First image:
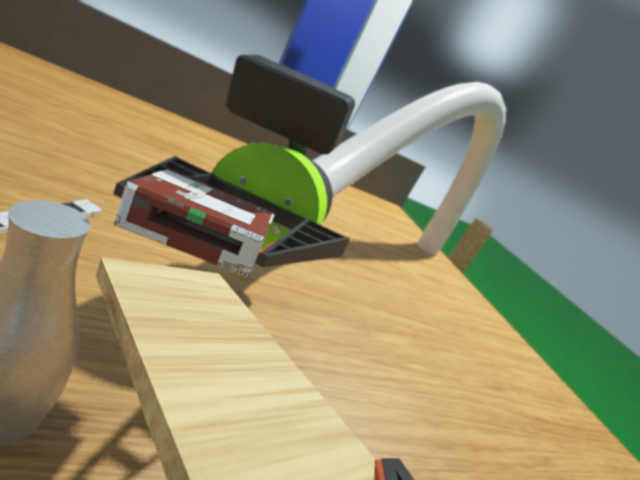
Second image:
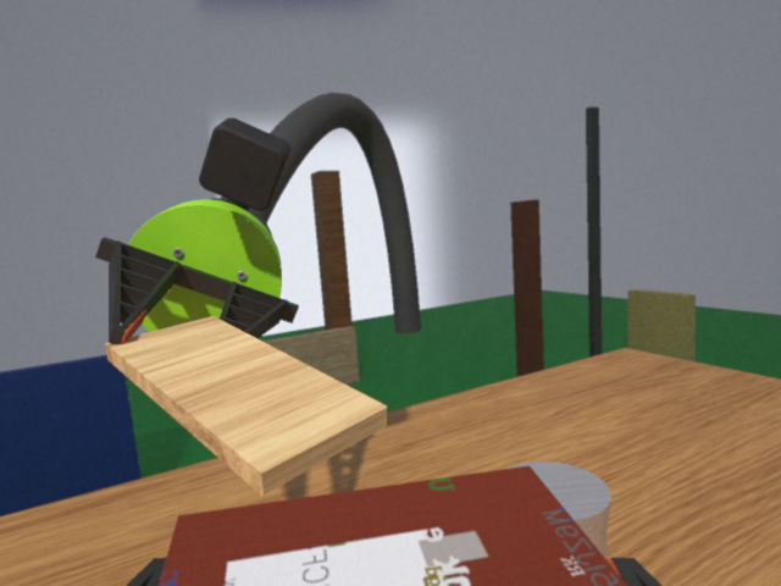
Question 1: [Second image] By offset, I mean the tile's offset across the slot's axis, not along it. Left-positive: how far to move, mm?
-1.2 mm

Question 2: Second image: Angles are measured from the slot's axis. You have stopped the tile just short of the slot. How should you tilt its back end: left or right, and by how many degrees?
Right, 33°

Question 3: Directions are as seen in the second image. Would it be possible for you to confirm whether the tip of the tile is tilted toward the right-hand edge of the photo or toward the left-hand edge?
It is tilted toward the right-hand edge.

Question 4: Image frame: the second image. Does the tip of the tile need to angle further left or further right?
Further left

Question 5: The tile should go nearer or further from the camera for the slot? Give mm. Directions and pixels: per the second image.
Nearer, 6.6 mm.

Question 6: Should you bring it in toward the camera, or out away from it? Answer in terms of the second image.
In toward the camera

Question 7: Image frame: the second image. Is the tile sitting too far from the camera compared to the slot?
Yes

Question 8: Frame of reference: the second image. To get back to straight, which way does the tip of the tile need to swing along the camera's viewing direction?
Toward the camera

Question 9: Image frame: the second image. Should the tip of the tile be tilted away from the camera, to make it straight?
No

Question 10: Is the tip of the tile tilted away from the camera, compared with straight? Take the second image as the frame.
Yes
